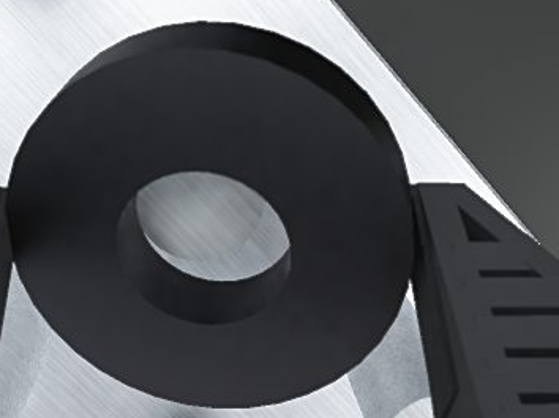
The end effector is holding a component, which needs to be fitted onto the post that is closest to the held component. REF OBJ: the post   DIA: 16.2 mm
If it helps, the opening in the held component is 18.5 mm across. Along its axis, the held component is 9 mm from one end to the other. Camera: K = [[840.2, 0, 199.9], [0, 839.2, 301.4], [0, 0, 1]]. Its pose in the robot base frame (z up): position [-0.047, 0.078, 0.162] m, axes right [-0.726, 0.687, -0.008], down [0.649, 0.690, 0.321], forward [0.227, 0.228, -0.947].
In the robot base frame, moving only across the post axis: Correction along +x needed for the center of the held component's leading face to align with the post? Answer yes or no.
Yes
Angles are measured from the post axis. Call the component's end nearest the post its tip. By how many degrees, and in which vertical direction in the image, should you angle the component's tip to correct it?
16° down
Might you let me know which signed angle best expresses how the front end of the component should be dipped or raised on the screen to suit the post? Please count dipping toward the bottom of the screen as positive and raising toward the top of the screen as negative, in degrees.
+16°
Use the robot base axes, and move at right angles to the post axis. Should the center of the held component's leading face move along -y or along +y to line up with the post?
-y
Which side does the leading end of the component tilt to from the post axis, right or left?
Right
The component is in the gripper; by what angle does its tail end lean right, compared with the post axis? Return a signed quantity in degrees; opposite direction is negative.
-10
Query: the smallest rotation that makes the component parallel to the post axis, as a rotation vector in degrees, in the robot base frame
[5, -18, 0]
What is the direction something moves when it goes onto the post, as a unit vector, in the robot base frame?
[0.00, 0.00, -1.00]
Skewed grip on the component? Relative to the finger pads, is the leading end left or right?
Right
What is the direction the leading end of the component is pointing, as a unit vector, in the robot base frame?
[-0.31, -0.08, -0.95]
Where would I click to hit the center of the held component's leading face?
(216, 212)
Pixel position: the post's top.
(198, 197)
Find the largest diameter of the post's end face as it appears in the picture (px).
132
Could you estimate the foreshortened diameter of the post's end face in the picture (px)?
129
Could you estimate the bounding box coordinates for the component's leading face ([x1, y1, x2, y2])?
[33, 20, 411, 362]
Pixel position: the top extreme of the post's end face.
(198, 130)
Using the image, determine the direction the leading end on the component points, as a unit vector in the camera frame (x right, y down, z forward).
[0.18, -0.56, 0.81]
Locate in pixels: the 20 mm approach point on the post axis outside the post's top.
(197, 238)
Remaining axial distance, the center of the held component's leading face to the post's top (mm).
Unclear when looking along the axis: roughly 2 to 13 mm. A side view would settle it.
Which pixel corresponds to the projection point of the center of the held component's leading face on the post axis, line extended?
(198, 211)
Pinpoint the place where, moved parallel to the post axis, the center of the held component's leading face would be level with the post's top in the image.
(215, 198)
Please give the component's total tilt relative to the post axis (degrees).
18
